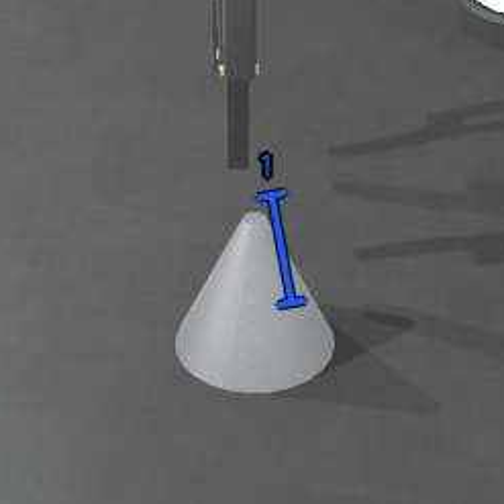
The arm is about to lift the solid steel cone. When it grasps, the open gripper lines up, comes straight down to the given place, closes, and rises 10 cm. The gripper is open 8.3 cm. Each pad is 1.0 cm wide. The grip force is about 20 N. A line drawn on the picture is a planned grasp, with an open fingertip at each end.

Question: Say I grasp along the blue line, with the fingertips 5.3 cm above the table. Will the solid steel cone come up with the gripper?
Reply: No.
